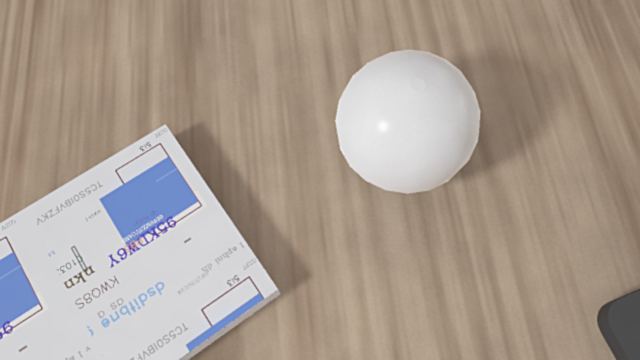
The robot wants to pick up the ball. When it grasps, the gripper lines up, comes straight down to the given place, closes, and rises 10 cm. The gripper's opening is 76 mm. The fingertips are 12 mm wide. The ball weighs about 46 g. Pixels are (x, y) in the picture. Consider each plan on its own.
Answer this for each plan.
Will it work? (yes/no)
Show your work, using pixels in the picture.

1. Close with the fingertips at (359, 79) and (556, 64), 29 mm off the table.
Way in: a finger hits the ball at (362, 73).
Answer: no

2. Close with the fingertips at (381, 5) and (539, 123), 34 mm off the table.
Way in: clear.
The fingers overlap it by 5 mm from their tips.
They only catch its edge, so the first finger pushes it aside.
Answer: no

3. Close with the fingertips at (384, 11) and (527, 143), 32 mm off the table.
Way in: clear.
The fingers overlap it by 13 mm from their tips.
They meet a corner or a slope.
That's too steep for friction to hold.
Answer: no

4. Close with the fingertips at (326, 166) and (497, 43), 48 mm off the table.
Way in: clear.
The fingers overlap it by 5 mm from their tips.
They meet a corner or a slope.
That's too steep for friction to hold.
Answer: no
